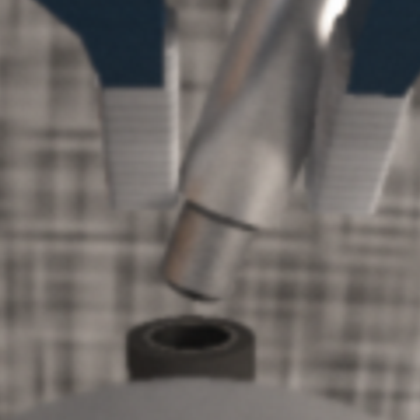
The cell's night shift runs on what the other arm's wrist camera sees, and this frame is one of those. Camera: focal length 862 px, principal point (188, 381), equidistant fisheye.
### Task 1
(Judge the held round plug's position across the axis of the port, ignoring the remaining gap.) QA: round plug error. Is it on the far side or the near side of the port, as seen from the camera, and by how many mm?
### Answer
Far side, 5.4 mm
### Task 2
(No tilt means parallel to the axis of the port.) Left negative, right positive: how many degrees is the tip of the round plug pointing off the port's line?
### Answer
-21°
